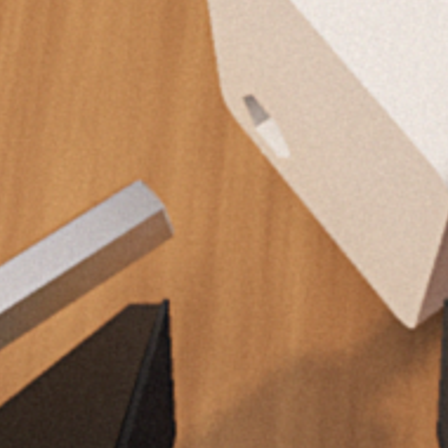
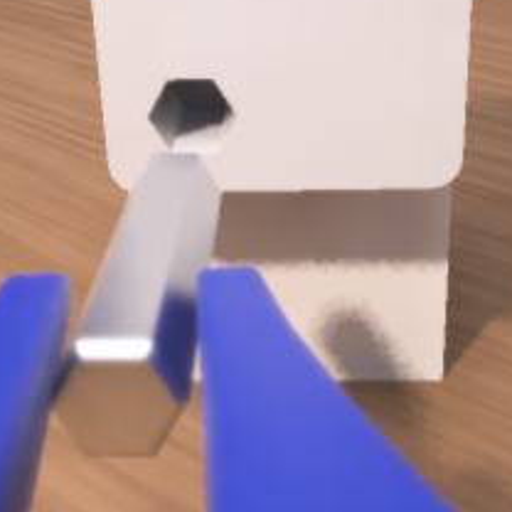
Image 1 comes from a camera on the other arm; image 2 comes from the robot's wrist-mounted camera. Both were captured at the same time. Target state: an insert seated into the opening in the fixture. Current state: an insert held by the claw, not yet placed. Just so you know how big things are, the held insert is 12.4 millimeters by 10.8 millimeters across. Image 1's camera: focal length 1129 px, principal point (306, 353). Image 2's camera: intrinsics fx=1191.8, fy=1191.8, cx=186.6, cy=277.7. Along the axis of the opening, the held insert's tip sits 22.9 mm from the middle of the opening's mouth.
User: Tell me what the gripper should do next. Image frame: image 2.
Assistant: Swing the insert's rear end 9° to the far side, pivoting on its tip. Shift the insert 0.0017 m to the near side. Then slide it straight in.
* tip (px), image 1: (154, 206)
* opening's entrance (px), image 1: (266, 126)
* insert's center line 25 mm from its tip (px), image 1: (26, 288)
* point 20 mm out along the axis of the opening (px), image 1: (168, 193)
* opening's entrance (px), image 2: (192, 116)
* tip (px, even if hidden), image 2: (176, 190)
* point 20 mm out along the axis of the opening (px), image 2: (178, 169)
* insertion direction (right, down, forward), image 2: [0.10, -0.48, 0.87]
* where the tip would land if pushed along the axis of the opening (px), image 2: (191, 127)
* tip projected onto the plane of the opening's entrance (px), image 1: (266, 130)
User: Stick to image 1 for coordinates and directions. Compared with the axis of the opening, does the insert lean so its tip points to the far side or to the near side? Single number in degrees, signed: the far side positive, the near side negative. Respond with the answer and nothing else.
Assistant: +9
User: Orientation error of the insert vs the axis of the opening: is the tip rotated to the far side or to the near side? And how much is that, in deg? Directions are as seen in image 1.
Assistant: far side, 9°
